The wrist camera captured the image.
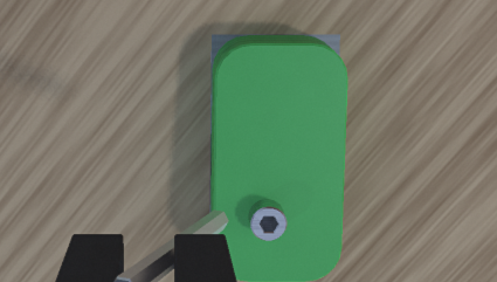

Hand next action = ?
Tilt the grasped hex bit's back end 18 degrees to the right and 15 degrees away from the viewer, pivoting on its tip. Move the grasped hex bit 11.9 mm to the right and 20.3 mm away from the viewer. Then guide it straight in.
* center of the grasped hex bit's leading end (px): [219, 219]
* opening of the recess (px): [269, 224]
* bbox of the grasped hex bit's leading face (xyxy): [209, 209, 228, 229]
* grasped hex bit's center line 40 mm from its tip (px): [151, 269]
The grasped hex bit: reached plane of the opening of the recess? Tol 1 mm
no
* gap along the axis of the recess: 35.6 mm
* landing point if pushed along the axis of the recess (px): [211, 166]
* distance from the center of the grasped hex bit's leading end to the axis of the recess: 23.5 mm
